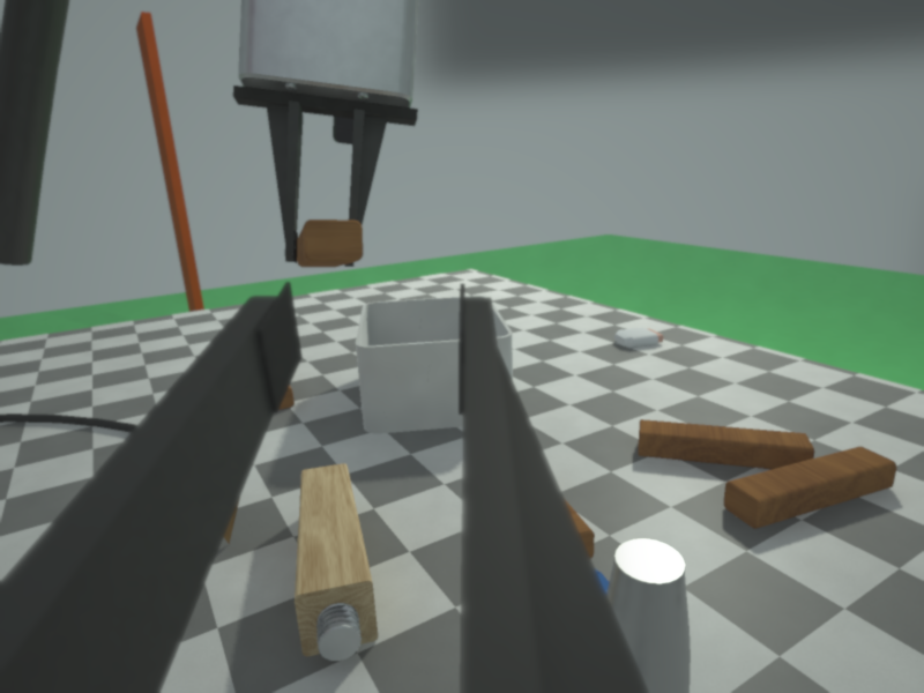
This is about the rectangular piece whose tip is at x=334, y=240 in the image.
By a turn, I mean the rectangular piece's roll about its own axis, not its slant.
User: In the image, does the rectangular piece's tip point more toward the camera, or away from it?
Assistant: Toward

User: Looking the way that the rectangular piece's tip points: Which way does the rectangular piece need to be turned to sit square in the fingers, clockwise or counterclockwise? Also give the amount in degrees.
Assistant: 5° counterclockwise
